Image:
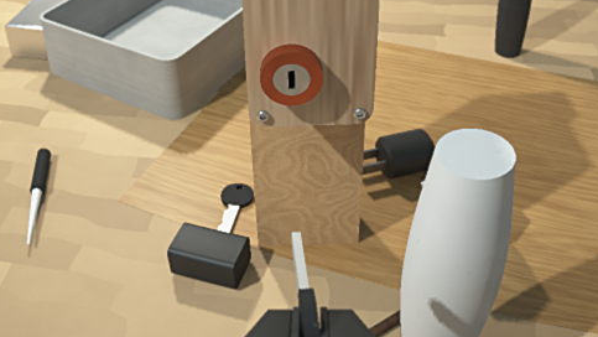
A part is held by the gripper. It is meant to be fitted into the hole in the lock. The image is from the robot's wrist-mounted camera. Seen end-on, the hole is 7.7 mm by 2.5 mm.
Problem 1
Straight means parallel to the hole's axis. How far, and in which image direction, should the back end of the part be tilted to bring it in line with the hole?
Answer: 4° to the left
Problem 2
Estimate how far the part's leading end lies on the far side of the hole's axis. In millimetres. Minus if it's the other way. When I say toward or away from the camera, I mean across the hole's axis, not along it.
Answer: -3.8
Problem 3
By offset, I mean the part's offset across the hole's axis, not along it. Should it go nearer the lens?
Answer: No
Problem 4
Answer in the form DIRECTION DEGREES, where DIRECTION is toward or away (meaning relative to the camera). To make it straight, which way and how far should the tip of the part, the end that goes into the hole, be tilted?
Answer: toward 9
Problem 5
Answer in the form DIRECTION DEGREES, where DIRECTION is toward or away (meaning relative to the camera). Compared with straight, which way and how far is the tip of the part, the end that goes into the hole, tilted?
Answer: away 9
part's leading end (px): (295, 236)
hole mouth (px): (291, 79)
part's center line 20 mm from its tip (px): (302, 286)
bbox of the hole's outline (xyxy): [287, 70, 295, 88]
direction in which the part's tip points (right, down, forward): [-0.10, -0.30, 0.95]
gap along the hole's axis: 81.1 mm
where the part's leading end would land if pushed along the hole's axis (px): (289, 71)
